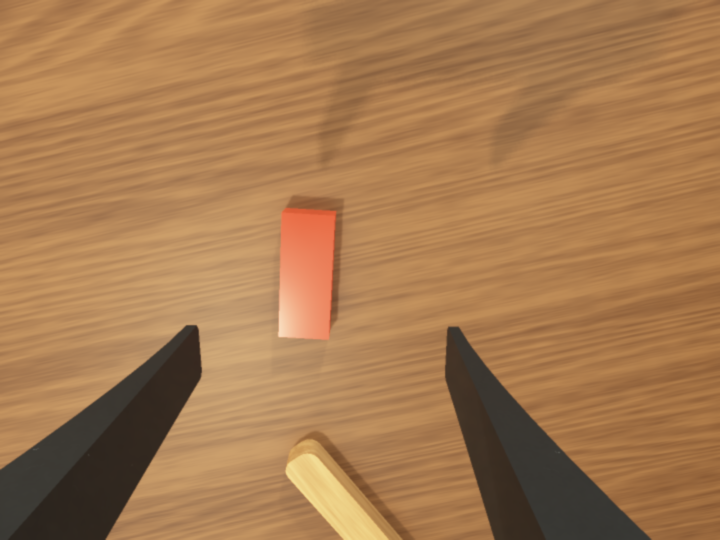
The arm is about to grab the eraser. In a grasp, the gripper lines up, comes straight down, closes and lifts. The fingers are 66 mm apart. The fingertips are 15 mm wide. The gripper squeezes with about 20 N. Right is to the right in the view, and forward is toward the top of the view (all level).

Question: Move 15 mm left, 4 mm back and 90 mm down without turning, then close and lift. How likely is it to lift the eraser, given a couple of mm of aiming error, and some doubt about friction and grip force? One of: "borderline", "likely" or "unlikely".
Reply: borderline
